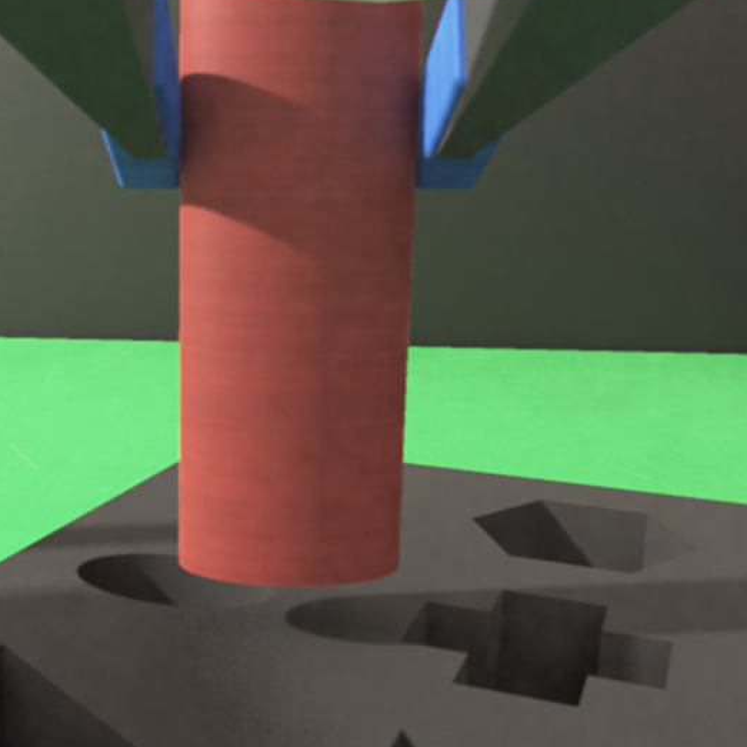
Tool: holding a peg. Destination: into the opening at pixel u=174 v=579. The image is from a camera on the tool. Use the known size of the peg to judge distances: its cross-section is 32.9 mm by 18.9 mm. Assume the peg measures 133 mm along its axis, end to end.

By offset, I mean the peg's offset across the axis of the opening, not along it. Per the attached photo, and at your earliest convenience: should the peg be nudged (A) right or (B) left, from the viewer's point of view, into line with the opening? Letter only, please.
B
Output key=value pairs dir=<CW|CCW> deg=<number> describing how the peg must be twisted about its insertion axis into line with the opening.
dir=CW deg=22.2
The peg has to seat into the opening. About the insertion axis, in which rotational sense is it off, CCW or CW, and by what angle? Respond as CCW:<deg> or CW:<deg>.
CCW:22.2
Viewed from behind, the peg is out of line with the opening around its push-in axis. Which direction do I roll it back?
Clockwise
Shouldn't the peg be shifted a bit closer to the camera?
No
